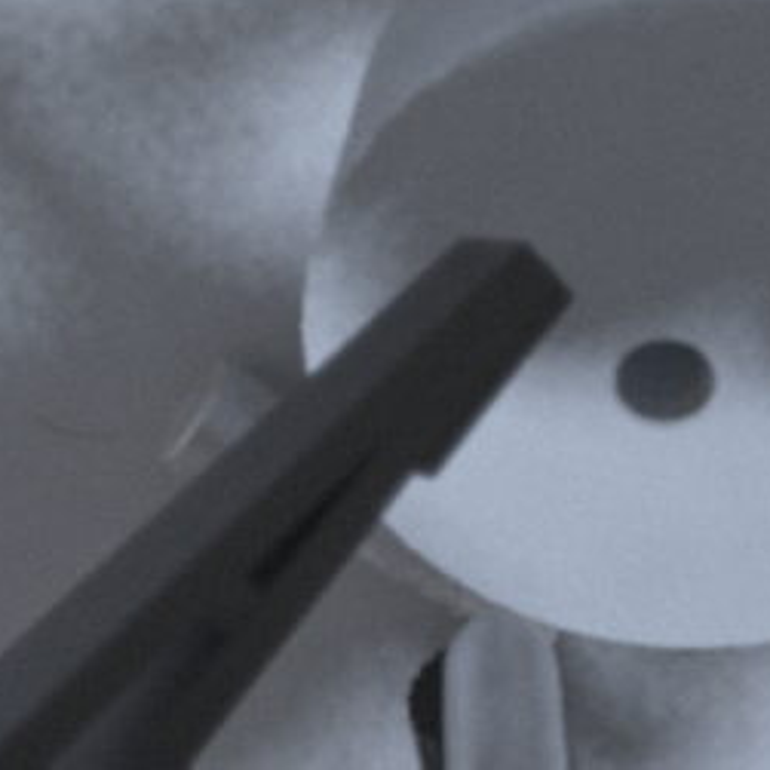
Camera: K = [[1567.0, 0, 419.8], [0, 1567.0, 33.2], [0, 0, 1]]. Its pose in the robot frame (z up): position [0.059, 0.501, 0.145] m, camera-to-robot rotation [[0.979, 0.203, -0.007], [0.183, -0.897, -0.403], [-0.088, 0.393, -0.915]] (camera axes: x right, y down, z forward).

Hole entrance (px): (665, 383)
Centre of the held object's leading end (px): (498, 628)
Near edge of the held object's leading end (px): (497, 610)
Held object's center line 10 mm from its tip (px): (505, 760)
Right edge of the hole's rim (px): (716, 383)
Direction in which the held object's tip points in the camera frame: [0.00, -0.49, 0.87]
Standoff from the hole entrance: 30.2 mm
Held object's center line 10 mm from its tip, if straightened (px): (491, 748)
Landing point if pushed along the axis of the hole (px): (513, 365)
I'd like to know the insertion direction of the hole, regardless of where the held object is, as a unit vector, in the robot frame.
[0.00, 0.00, -1.00]
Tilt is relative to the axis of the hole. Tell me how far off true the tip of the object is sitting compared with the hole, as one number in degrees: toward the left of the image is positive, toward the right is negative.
4.7°
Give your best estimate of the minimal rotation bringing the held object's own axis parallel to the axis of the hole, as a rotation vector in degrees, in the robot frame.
[-5, -6, 0]
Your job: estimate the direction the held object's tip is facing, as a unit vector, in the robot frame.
[-0.11, 0.09, -0.99]
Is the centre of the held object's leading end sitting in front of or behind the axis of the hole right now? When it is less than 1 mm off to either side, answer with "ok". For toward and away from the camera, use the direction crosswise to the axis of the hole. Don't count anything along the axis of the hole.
In front
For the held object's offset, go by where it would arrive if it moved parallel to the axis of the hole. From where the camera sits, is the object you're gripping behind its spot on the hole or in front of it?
In front
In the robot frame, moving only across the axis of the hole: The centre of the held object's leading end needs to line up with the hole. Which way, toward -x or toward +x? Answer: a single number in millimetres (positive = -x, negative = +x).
-12.9
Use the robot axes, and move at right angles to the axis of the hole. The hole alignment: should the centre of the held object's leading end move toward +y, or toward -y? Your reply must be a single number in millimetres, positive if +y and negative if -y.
1.3
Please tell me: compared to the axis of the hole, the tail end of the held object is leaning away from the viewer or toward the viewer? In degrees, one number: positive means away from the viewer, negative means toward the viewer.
6.3
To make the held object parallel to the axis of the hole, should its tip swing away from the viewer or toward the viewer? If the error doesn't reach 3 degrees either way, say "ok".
Away
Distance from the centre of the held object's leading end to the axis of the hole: 12.9 mm
